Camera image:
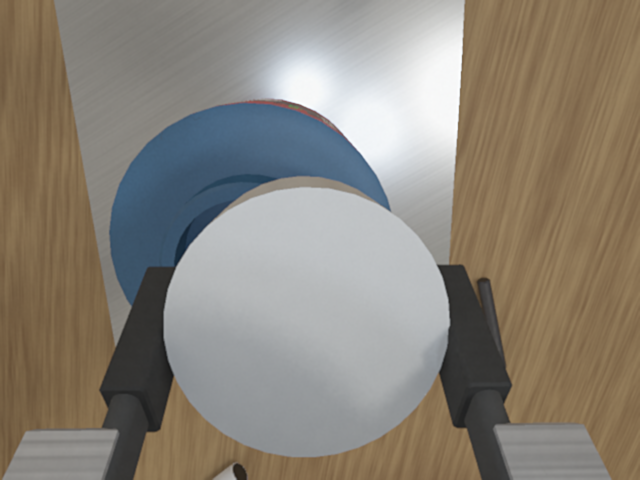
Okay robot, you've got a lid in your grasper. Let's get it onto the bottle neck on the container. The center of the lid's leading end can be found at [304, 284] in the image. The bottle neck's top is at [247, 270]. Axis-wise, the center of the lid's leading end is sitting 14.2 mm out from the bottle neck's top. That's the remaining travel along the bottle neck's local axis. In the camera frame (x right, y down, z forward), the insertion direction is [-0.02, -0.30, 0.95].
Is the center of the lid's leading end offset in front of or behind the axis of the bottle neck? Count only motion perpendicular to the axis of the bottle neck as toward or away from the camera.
in front
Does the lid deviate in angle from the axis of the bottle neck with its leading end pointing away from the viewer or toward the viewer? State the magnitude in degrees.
away, 6°
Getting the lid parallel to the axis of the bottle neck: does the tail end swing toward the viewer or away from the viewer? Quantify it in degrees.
away, 6°
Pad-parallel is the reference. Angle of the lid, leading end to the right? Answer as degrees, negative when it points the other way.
-1
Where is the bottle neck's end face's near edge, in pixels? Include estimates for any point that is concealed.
[259, 188]
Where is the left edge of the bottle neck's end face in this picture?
[161, 256]
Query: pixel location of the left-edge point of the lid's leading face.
[196, 267]
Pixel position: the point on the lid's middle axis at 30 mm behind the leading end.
[308, 328]
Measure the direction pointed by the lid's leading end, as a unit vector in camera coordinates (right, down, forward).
[-0.04, -0.19, 0.98]
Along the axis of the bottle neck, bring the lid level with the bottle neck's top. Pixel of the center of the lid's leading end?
[304, 265]
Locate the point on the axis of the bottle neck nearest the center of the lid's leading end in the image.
[240, 289]
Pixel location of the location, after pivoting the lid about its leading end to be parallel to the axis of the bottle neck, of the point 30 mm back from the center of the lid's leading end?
[304, 342]
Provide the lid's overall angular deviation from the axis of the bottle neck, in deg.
6°
